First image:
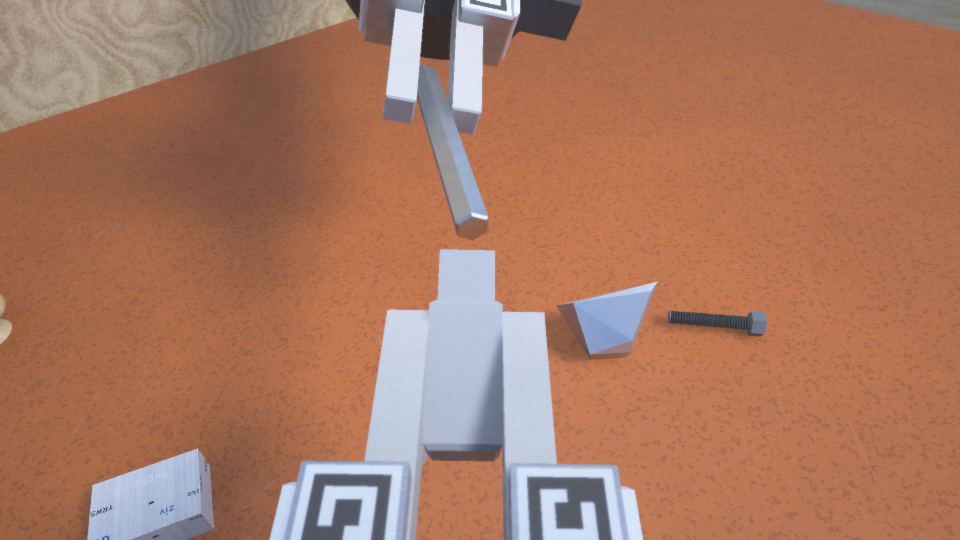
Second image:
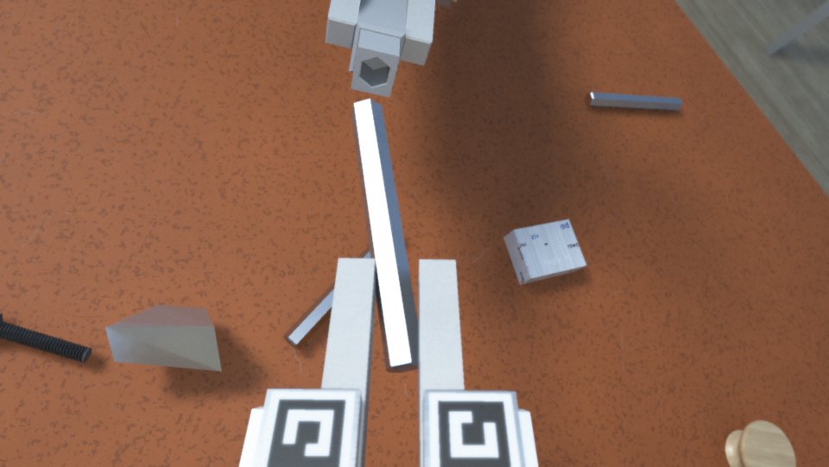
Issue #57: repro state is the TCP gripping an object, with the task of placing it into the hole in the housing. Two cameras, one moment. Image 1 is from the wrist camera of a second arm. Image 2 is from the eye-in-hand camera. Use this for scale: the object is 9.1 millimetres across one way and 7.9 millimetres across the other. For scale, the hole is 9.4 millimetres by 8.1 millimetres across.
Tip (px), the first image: [473, 228]
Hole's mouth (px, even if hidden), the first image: [467, 263]
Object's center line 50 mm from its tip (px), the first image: [437, 116]
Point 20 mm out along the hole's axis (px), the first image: [469, 188]
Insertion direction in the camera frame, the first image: [-0.01, 0.91, -0.41]
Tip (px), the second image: [366, 108]
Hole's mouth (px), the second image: [374, 73]
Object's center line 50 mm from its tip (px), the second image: [390, 271]
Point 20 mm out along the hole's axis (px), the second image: [371, 109]
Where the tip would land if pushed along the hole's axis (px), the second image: [368, 87]
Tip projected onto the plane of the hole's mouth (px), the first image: [472, 272]

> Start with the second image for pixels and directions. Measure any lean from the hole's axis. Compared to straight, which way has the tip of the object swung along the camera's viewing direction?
Toward the camera

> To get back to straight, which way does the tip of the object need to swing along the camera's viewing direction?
Away from the camera

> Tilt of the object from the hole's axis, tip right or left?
Left

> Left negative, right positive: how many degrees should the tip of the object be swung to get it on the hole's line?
12°

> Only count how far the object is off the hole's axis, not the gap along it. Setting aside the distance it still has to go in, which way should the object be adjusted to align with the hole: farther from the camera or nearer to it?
Nearer

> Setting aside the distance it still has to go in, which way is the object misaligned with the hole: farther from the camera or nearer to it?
Farther

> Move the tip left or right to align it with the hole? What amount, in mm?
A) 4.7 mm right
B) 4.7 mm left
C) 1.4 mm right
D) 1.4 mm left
C

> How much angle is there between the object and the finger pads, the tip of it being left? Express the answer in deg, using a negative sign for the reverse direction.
10

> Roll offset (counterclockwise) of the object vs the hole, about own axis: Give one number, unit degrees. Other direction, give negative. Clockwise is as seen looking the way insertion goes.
-2
